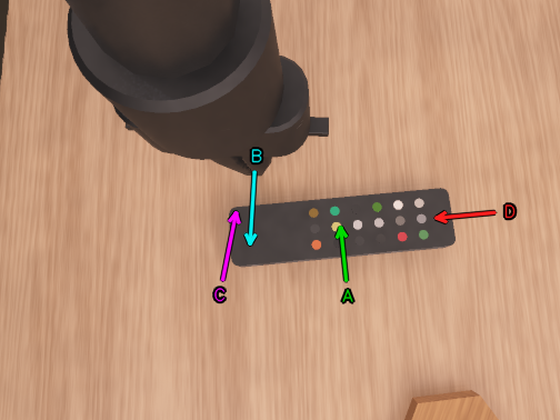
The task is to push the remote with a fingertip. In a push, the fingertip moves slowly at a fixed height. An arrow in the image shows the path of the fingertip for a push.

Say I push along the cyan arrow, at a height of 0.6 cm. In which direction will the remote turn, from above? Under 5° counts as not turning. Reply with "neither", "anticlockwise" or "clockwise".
anticlockwise
